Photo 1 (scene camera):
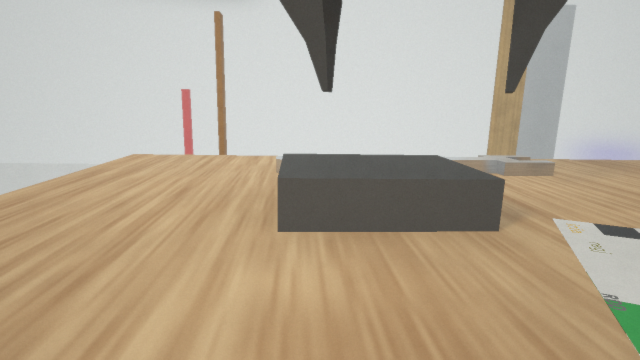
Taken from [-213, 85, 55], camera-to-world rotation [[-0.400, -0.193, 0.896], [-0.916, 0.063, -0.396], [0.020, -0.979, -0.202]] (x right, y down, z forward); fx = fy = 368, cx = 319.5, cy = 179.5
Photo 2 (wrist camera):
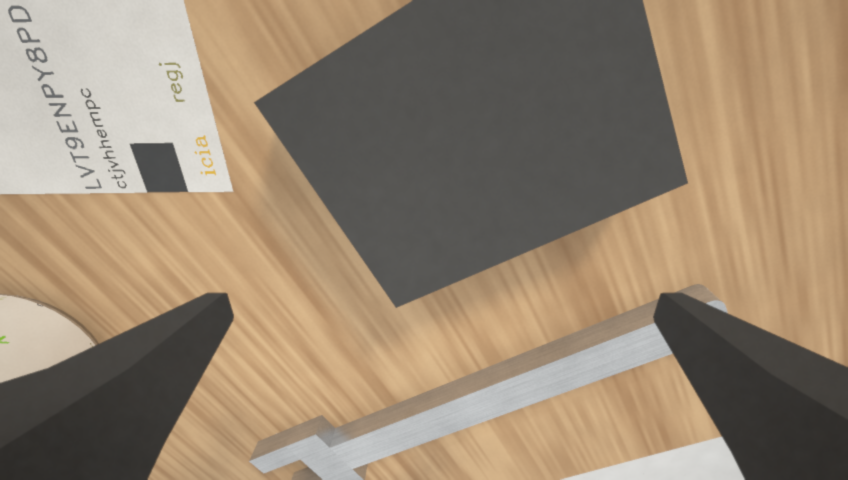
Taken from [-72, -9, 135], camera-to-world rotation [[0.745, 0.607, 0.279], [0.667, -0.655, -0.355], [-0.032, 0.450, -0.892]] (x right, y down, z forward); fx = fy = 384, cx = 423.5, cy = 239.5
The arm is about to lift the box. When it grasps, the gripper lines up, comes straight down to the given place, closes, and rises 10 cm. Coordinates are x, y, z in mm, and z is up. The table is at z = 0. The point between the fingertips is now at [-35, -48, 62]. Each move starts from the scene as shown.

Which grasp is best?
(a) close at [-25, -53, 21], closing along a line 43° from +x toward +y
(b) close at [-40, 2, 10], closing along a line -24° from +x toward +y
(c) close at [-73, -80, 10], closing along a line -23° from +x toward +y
(b)

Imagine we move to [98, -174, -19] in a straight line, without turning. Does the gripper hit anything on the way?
Yes

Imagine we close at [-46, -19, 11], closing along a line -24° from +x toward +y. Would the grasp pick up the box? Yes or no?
Yes

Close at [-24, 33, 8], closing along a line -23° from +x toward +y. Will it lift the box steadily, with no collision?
No

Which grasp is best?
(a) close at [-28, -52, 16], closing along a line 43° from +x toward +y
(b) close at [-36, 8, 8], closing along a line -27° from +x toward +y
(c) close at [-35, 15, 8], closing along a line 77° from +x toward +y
(b)

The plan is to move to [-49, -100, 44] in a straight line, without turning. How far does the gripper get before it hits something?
All the way

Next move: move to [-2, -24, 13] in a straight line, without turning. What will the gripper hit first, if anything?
The box

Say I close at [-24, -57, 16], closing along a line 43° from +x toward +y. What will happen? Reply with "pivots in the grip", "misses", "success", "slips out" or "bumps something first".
slips out

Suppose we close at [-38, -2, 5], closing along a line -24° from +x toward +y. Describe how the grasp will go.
It's held firmly, and lifts cleanly.

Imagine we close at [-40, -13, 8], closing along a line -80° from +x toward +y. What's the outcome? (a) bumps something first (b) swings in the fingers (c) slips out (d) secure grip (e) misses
a
